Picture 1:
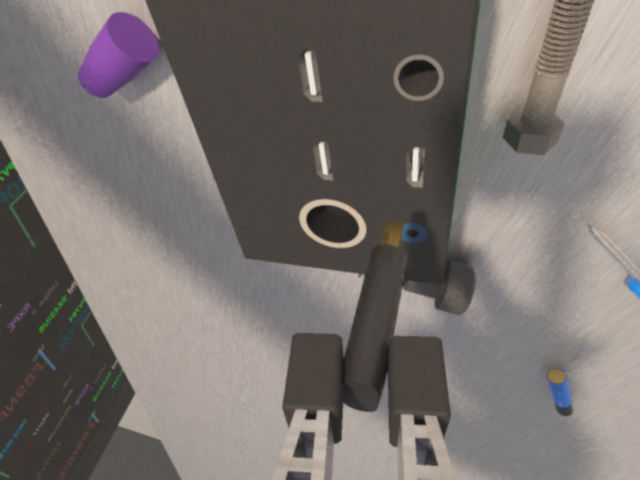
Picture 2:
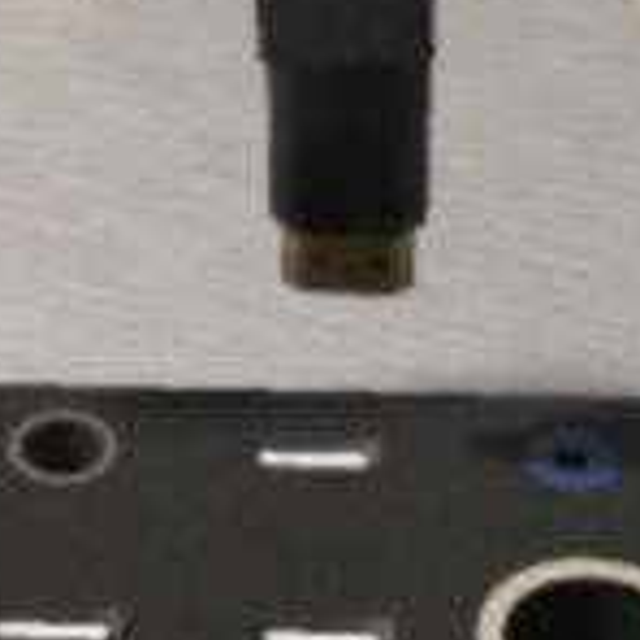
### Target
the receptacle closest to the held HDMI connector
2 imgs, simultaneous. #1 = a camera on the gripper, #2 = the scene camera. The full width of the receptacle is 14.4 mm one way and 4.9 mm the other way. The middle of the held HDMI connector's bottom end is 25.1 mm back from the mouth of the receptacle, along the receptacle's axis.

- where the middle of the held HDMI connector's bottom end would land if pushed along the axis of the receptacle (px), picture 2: (346, 468)
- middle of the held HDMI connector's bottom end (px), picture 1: (393, 238)
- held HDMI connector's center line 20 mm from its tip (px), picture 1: (379, 301)
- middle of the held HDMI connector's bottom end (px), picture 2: (347, 283)
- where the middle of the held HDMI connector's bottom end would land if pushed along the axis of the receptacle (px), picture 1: (406, 176)
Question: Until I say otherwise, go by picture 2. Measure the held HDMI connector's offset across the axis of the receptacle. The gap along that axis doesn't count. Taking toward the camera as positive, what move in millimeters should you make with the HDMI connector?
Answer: -2.2 mm
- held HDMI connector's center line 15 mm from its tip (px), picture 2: (348, 166)
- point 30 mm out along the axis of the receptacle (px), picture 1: (399, 244)
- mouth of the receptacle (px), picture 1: (414, 168)
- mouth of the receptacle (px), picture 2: (313, 453)
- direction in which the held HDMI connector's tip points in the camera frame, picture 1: [0.26, -0.73, 0.63]
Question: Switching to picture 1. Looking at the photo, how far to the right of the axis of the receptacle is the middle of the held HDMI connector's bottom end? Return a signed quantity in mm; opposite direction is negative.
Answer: -1.8
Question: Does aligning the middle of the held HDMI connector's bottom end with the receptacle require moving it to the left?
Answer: no
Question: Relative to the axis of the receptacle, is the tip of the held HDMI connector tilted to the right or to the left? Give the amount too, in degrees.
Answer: 0°
